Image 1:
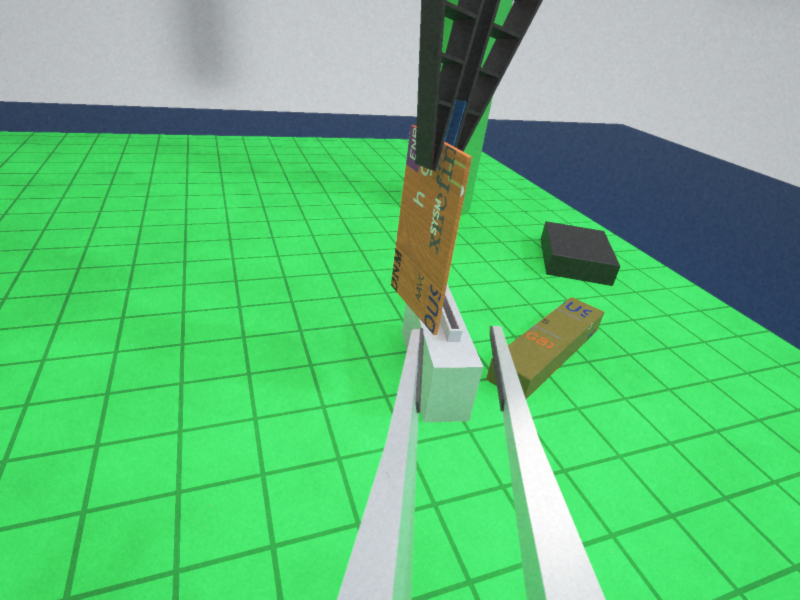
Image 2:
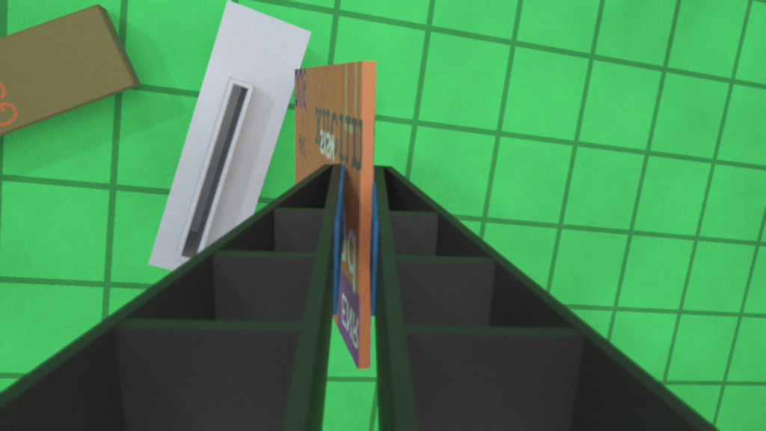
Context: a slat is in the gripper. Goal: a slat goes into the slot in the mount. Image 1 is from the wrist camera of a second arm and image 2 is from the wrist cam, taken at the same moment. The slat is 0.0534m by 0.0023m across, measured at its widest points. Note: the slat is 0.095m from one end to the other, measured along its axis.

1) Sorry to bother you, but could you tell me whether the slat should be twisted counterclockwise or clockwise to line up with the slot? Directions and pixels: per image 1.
Clockwise
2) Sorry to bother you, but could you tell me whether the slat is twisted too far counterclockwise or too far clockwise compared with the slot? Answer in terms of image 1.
Counterclockwise
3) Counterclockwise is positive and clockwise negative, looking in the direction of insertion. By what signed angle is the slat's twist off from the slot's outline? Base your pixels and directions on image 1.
+18°
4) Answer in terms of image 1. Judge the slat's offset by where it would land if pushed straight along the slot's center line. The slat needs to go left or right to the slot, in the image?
Right
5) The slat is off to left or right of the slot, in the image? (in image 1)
Left
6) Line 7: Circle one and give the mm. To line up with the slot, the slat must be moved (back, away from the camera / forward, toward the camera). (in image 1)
Back, away from the camera, 18.5 mm
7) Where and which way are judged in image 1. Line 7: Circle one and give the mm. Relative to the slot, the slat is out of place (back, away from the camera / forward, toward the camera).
Forward, toward the camera, 18.5 mm
